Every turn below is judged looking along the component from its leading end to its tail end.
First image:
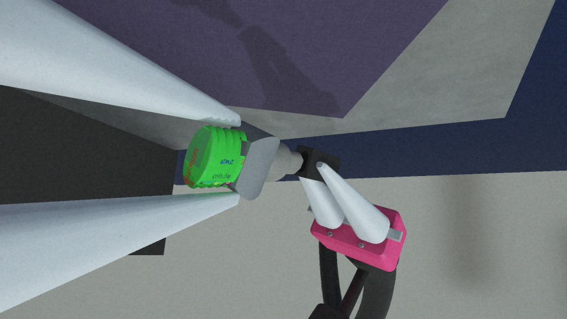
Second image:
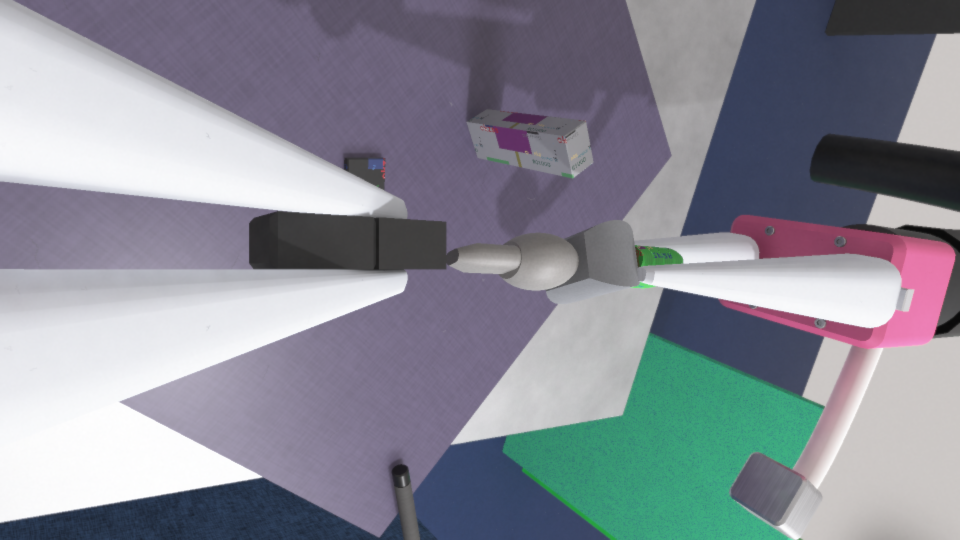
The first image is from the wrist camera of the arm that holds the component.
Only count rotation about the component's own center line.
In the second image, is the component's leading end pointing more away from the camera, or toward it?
toward
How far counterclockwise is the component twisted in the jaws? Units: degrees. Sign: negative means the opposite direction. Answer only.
24.5
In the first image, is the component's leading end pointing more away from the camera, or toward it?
away
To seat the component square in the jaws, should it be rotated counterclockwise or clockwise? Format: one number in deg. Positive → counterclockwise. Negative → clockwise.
-24.5
